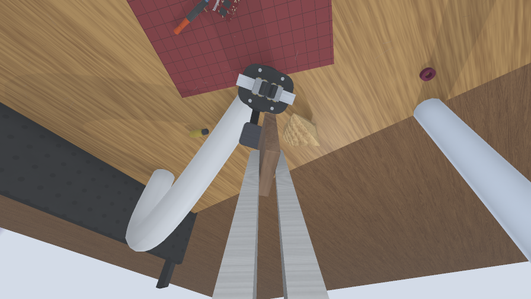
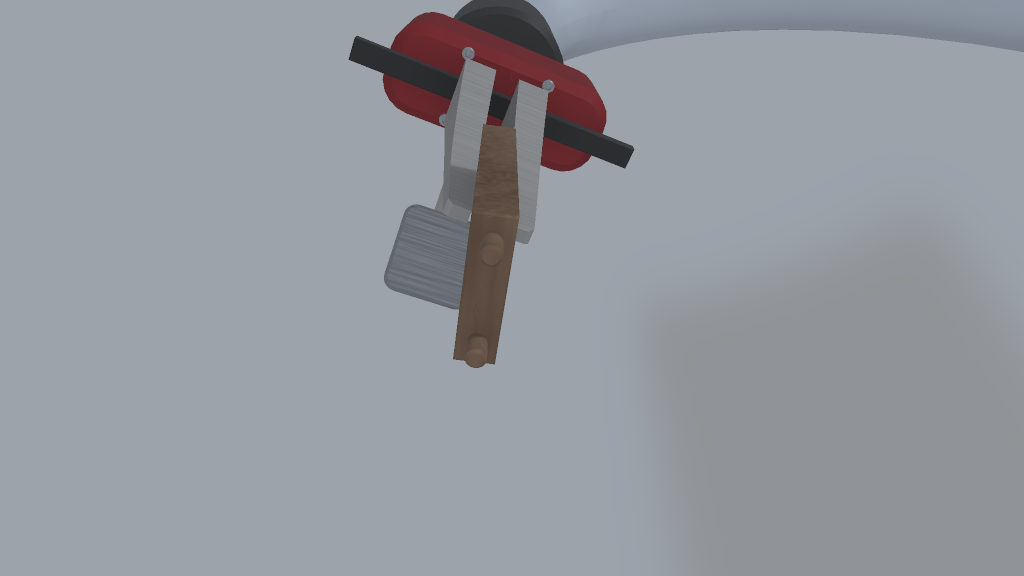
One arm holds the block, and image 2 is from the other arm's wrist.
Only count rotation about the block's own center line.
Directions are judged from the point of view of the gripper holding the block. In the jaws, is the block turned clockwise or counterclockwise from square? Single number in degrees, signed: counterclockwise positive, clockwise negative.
-13
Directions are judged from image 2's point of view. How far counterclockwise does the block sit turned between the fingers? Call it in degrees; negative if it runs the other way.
13
